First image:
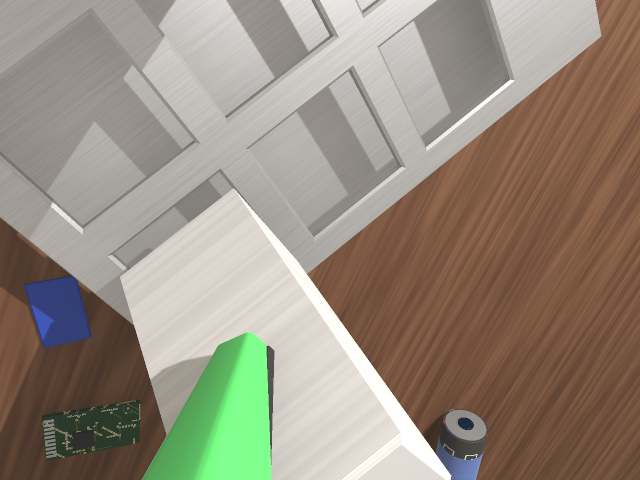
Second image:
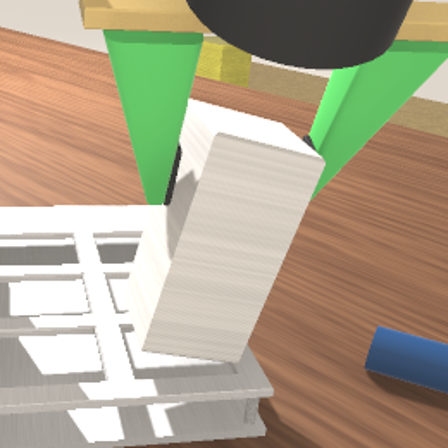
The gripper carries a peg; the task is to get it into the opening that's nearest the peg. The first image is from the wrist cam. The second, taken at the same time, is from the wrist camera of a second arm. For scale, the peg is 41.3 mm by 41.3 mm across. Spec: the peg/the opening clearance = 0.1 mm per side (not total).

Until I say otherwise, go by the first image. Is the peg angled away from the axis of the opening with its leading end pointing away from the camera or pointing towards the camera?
towards
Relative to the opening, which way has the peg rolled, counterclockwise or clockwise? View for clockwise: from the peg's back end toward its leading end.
counterclockwise
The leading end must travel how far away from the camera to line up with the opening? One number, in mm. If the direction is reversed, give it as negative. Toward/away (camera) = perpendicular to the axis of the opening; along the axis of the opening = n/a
0.3
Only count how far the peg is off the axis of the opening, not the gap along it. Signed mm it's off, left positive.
-1.2 mm
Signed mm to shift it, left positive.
1.2 mm
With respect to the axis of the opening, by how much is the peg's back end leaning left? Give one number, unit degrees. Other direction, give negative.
-1
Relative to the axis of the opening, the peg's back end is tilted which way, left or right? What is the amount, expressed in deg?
right, 1°
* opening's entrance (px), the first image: (208, 257)
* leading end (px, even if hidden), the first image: (216, 265)
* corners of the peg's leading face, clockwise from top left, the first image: (125, 273), (231, 191), (291, 259), (203, 328)
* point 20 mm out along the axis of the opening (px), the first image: (222, 286)
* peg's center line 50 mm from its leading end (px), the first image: (279, 387)
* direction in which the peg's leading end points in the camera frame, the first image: [-0.46, -0.57, 0.68]
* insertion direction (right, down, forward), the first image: [-0.40, -0.41, 0.82]
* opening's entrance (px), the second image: (176, 347)
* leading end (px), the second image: (177, 330)
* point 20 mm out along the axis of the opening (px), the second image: (180, 305)
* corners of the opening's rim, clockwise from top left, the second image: (120, 325), (211, 321), (238, 372), (136, 378)
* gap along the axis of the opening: 7.7 mm
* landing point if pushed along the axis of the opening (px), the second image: (176, 346)
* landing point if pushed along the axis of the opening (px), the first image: (211, 255)
